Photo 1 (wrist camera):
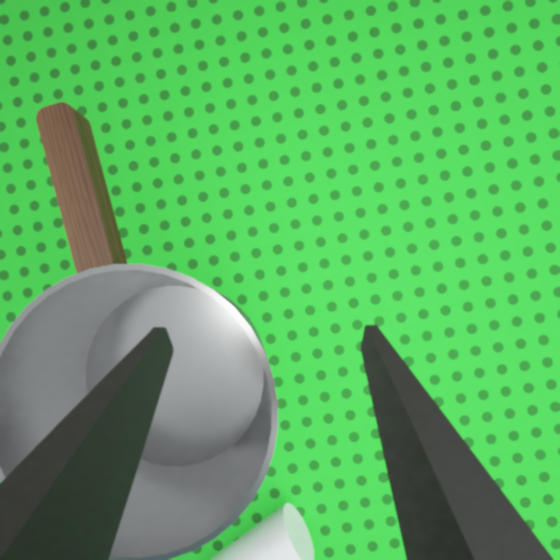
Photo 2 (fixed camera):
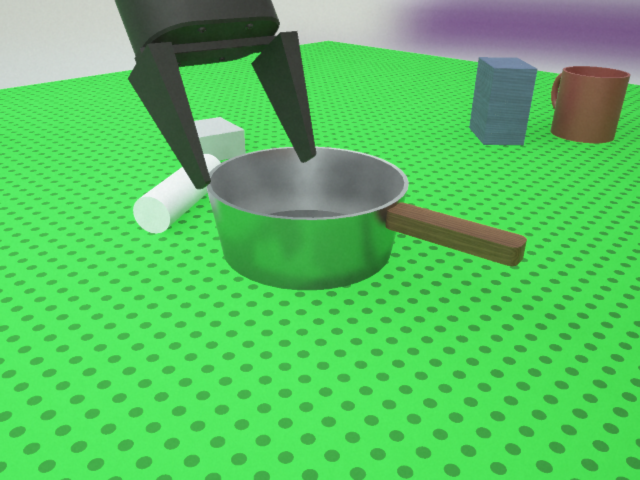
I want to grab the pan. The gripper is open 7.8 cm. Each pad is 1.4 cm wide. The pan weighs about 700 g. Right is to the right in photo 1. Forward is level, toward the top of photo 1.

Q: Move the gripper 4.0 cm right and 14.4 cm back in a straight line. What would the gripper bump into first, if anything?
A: Nothing
